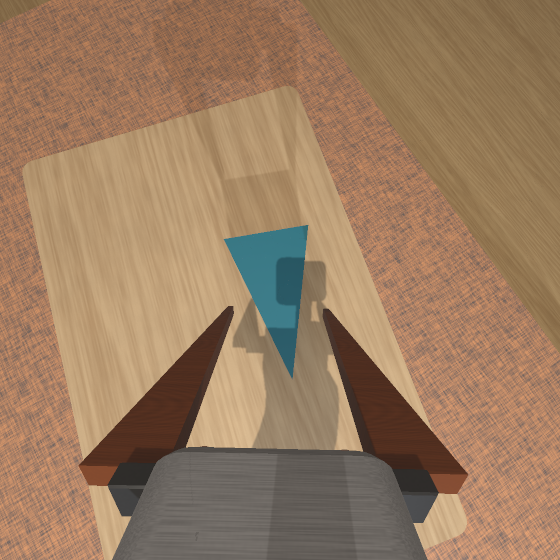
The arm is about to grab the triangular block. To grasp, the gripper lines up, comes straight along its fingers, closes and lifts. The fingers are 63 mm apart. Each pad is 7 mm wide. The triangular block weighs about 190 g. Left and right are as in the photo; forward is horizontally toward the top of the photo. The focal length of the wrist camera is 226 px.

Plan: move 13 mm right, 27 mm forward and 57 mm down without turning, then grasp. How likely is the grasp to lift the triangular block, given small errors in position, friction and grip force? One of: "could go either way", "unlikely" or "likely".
unlikely
